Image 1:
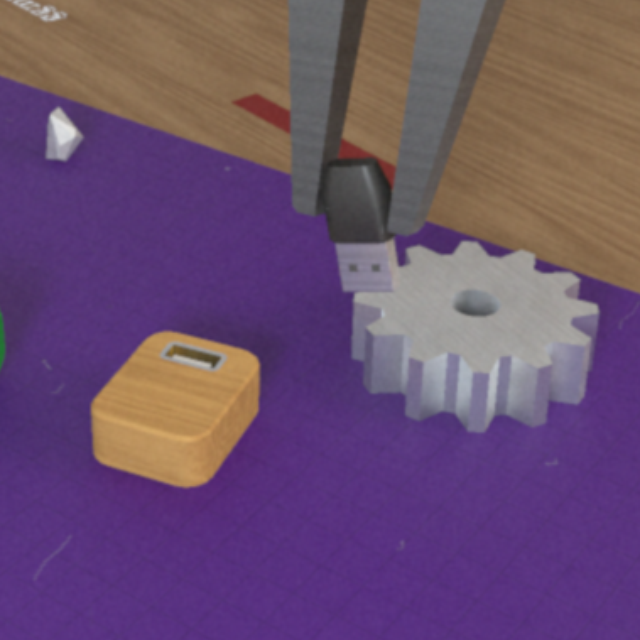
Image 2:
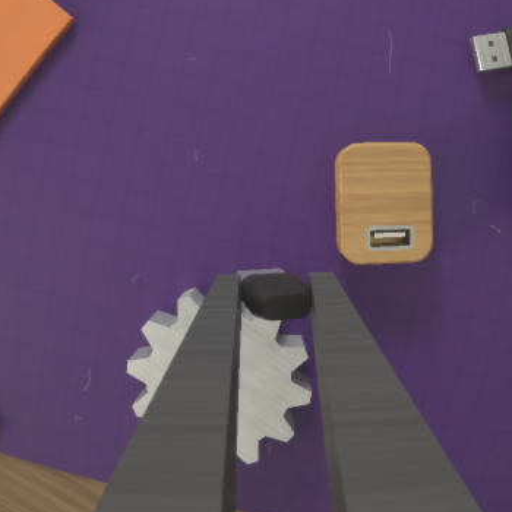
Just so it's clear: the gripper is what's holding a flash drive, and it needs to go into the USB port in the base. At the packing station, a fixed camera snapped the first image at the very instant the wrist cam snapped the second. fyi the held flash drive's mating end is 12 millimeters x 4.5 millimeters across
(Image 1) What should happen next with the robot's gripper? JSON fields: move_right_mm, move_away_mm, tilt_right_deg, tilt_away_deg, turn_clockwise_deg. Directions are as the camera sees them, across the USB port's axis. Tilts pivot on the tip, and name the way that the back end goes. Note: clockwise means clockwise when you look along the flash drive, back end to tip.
{"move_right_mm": -39.9, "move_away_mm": 7.8, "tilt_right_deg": 10, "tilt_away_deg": -10, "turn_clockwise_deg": 0}
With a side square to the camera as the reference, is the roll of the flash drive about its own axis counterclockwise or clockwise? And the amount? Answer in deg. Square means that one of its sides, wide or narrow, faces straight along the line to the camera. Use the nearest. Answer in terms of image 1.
23° clockwise
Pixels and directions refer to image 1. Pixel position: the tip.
(371, 288)
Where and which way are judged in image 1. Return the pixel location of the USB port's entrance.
(193, 356)
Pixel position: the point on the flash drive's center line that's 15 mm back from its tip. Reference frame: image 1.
(361, 224)
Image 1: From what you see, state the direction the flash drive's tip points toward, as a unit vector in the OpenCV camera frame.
[0.18, 0.94, 0.30]
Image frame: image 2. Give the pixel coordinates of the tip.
(258, 277)
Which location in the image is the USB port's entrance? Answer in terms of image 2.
(390, 238)
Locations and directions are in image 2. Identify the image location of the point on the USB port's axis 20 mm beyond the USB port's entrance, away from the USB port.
(403, 243)
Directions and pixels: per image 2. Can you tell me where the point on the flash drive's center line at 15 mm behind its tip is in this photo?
(272, 291)
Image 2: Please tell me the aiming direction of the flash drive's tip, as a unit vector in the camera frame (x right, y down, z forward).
[-0.29, -0.09, 0.95]
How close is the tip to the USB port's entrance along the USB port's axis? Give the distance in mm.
24.7 mm
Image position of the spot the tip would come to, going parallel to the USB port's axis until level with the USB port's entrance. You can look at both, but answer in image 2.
(260, 266)
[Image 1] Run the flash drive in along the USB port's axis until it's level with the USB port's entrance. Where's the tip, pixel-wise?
(367, 380)
